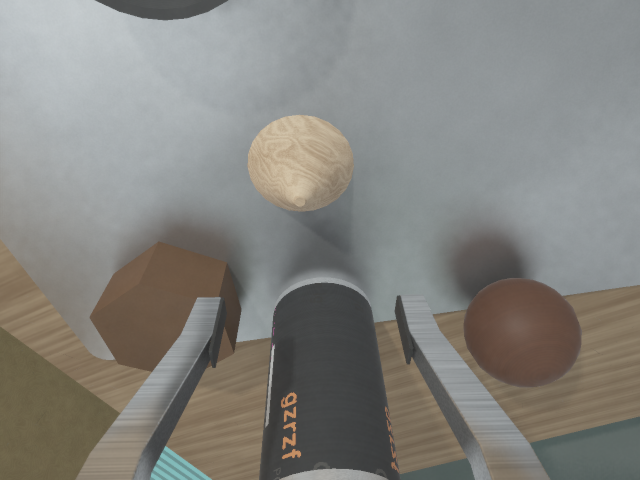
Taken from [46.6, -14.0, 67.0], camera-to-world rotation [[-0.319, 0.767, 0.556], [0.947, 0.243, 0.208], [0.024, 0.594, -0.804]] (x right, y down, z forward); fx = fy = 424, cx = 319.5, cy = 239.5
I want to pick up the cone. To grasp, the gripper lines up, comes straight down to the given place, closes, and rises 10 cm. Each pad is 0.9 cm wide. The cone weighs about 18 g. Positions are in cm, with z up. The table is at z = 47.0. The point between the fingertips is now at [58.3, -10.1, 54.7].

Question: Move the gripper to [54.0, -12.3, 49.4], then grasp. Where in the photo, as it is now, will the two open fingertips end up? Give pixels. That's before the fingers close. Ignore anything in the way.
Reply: [212, 139] and [370, 139]

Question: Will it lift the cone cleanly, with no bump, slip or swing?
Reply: No

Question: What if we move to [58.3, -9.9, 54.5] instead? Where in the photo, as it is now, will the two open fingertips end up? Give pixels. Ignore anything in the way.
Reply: [231, 302] and [398, 300]

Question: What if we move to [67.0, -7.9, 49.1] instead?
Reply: [247, 342] and [355, 340]

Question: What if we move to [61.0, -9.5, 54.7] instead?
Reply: [226, 348] and [382, 346]

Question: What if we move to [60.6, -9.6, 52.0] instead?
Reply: [235, 298] and [376, 297]

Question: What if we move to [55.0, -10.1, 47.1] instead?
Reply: [261, 152] and [397, 152]

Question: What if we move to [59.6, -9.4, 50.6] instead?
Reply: [246, 267] and [383, 265]

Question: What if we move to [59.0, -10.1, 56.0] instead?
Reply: [217, 341] and [393, 338]

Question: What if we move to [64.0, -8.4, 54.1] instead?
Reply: [239, 381] and [377, 378]
